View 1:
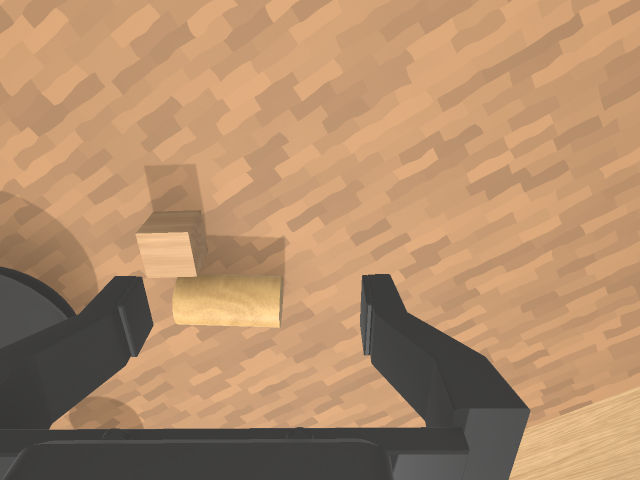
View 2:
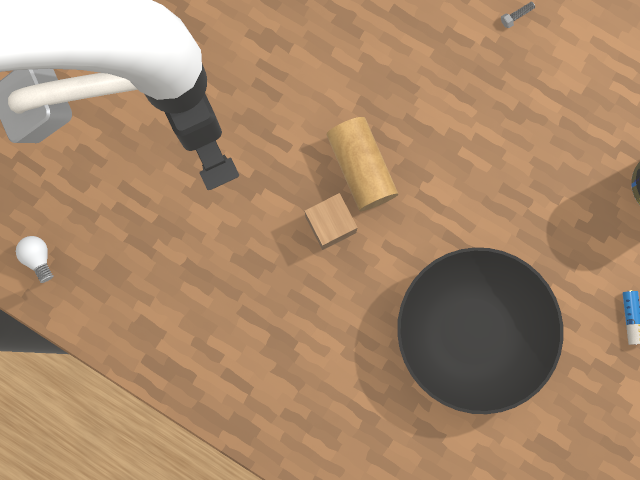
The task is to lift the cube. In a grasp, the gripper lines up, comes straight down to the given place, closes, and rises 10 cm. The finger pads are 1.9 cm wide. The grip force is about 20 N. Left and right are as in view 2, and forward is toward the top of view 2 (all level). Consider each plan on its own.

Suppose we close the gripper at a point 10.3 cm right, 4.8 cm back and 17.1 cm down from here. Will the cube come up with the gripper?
Yes.

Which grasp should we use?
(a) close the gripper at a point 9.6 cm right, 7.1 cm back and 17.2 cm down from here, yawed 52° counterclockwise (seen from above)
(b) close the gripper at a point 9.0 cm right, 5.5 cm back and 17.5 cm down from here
(b)

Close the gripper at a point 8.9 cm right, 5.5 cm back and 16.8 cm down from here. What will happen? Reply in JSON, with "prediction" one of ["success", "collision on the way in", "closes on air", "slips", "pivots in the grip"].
{"prediction": "success"}
